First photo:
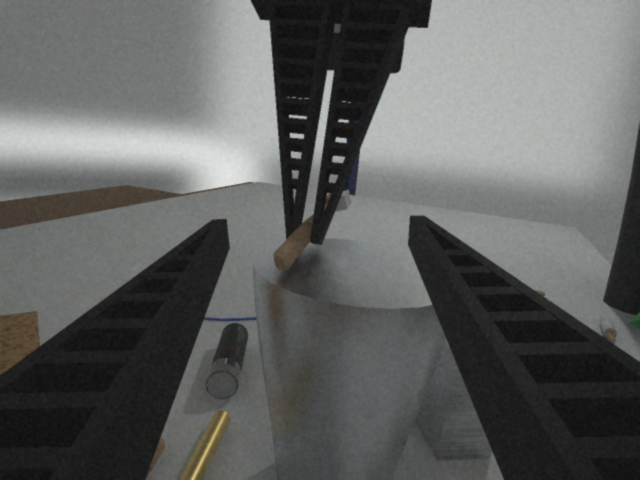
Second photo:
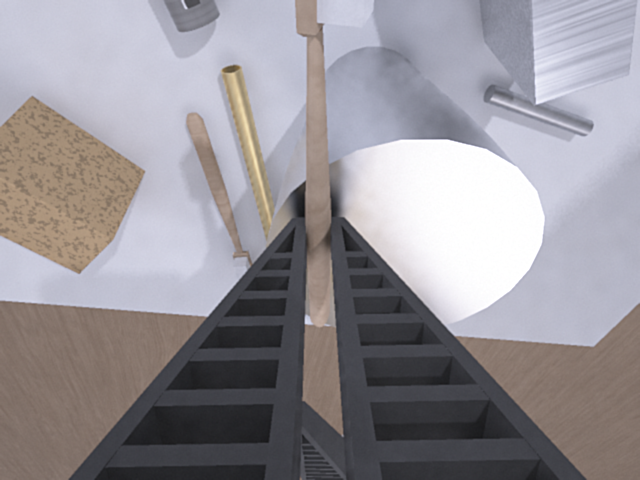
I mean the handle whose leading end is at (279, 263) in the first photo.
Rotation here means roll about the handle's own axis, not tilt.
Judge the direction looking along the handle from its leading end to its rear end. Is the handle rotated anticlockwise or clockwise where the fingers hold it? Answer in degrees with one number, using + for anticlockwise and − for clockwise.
18

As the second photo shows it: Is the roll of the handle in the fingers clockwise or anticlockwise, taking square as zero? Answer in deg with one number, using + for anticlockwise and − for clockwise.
-18

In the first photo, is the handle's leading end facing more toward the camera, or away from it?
Toward
